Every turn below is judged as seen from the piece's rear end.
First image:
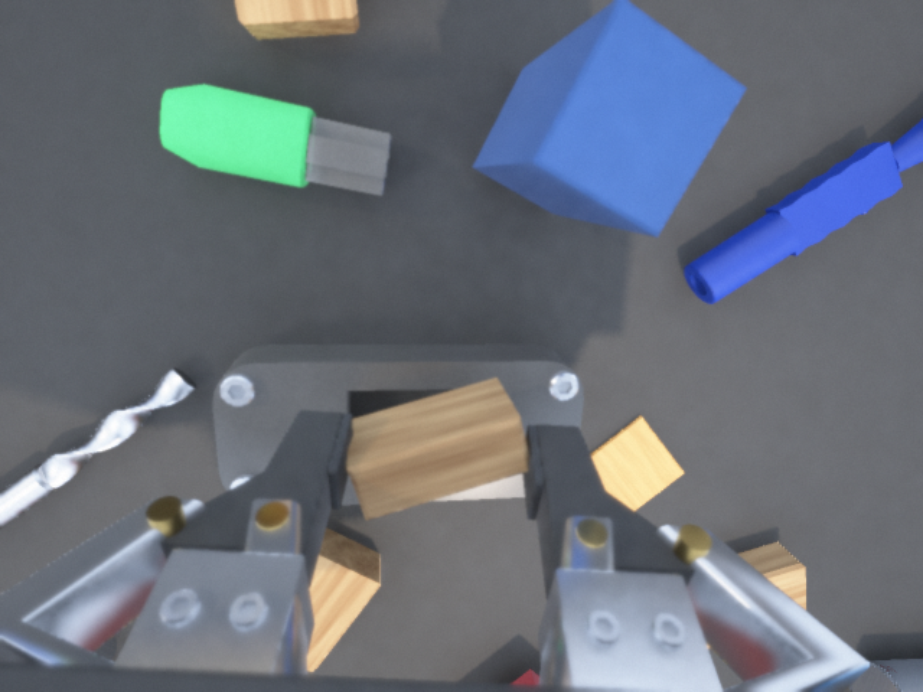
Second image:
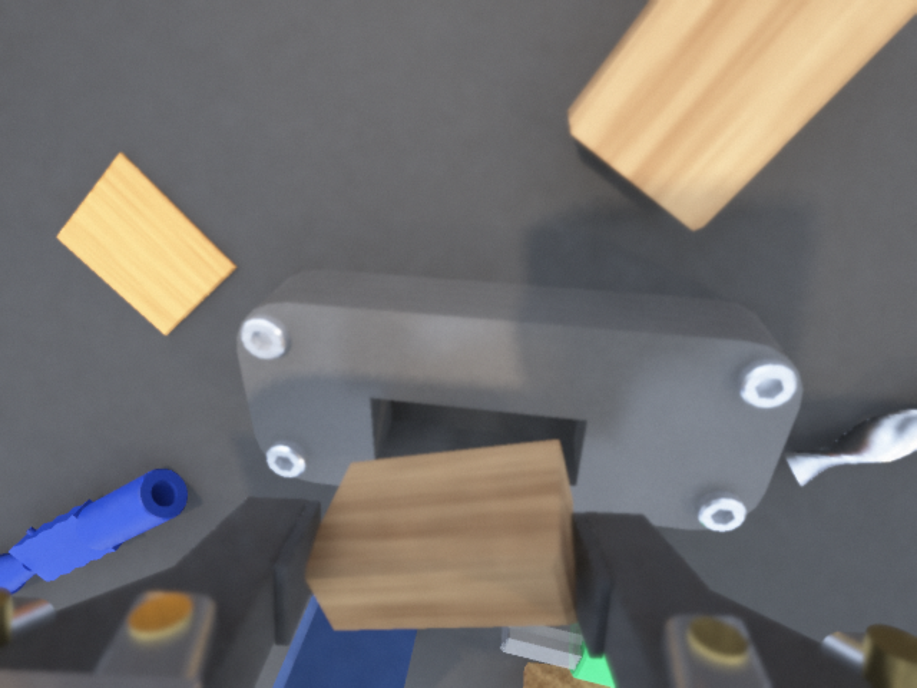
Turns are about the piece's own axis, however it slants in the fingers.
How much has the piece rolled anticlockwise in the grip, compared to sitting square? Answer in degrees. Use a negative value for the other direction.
18
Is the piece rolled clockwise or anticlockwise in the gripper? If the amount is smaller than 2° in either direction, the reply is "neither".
Anticlockwise
